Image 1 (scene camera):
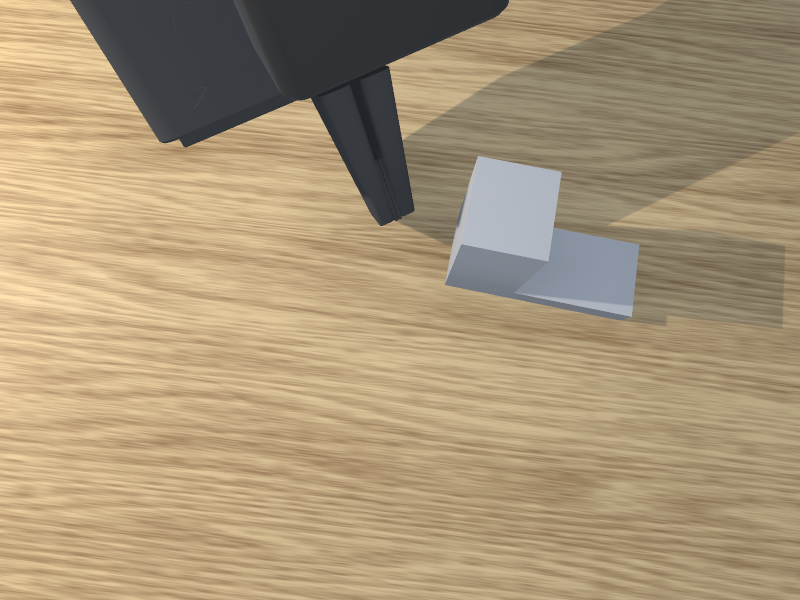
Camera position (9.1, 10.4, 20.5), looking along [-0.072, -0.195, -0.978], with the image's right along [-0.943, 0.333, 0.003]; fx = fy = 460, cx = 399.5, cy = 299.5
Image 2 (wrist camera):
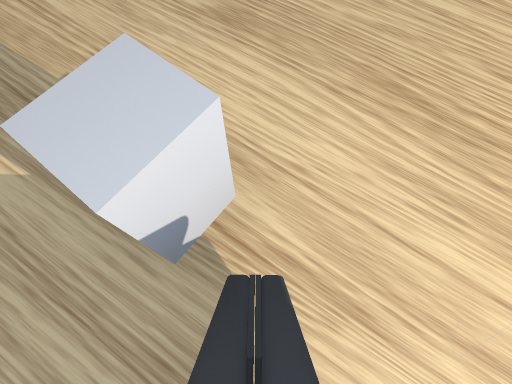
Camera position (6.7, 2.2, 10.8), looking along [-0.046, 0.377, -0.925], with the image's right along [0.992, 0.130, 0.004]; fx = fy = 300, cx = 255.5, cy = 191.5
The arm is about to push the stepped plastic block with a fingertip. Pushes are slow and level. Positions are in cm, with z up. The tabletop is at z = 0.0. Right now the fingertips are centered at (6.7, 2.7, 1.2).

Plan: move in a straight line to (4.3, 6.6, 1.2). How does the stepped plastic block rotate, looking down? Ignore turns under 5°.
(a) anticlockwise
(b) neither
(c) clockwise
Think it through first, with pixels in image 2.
The push goes from (255, 296) to (202, 172).
In image 2, it goes mostly up.
The center of mass is at (139, 163). Projected to the push's height, it's at (151, 178).
The push's line passes right of the center of mass.
Pushing up, right of the center of mass, turns it counterclockwise.
Answer: a

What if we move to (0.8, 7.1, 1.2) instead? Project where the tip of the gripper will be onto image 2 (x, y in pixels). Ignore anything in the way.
(111, 149)

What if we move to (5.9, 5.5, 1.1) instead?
(242, 207)

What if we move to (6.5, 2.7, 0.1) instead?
(248, 297)

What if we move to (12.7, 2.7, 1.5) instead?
(461, 324)
